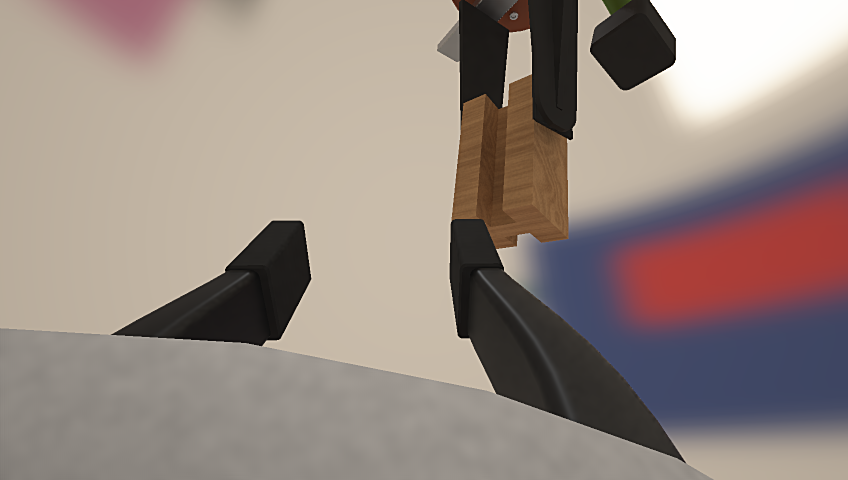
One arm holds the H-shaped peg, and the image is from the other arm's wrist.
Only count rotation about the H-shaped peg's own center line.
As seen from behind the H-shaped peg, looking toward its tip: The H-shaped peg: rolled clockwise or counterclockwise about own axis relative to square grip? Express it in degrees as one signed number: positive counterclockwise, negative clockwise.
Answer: 19
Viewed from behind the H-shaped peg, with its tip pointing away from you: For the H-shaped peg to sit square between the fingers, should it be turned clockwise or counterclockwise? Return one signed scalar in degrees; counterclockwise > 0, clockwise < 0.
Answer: -19
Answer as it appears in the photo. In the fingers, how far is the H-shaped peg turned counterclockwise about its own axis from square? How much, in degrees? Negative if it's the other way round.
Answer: -19
